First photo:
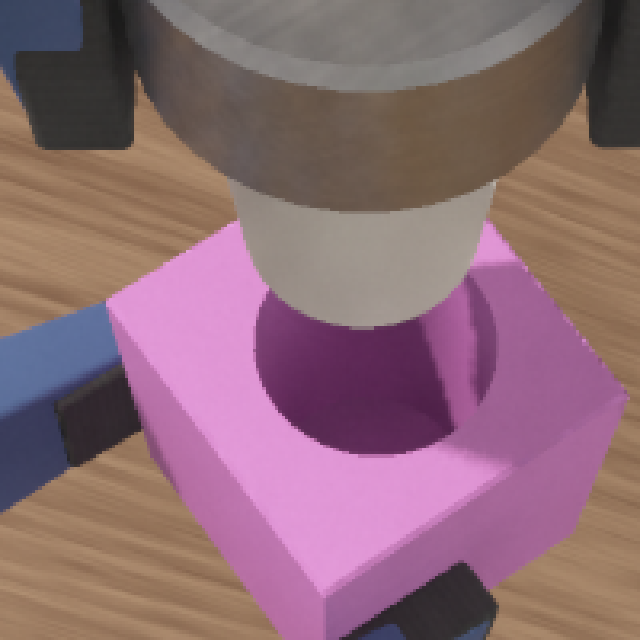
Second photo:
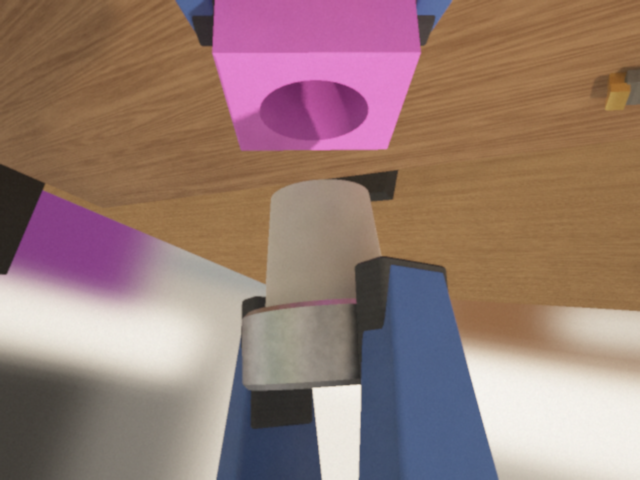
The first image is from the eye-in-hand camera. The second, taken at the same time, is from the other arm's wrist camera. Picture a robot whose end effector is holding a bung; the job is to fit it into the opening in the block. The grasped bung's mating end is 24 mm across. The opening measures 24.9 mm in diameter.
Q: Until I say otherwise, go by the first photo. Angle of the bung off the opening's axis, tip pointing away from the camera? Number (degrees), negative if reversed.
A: -2.3
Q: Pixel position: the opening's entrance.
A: (375, 343)
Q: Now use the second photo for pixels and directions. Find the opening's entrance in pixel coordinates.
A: (314, 113)
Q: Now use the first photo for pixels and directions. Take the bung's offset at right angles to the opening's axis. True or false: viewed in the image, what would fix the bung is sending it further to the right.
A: True
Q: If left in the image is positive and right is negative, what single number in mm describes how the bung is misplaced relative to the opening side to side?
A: +1.7 mm
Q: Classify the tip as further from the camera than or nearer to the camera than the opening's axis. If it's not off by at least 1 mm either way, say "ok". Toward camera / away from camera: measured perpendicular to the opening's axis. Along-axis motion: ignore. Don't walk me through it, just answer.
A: ok
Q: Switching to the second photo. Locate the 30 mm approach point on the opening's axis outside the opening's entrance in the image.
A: (317, 239)
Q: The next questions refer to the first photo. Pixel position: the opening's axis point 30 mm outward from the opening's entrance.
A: (384, 158)
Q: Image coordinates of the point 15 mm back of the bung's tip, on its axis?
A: (362, 102)
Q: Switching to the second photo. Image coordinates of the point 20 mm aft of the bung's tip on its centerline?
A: (326, 292)
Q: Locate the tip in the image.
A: (319, 198)
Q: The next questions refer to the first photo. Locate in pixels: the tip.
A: (362, 222)
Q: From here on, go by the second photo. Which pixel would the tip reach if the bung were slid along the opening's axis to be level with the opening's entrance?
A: (317, 109)
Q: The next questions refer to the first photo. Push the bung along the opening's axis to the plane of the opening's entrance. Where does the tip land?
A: (359, 345)
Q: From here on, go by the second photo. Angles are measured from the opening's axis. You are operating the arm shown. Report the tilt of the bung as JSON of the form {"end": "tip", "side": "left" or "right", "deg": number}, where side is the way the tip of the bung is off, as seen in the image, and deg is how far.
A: {"end": "tip", "side": "left", "deg": 2.2}
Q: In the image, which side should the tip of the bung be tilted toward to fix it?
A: Right
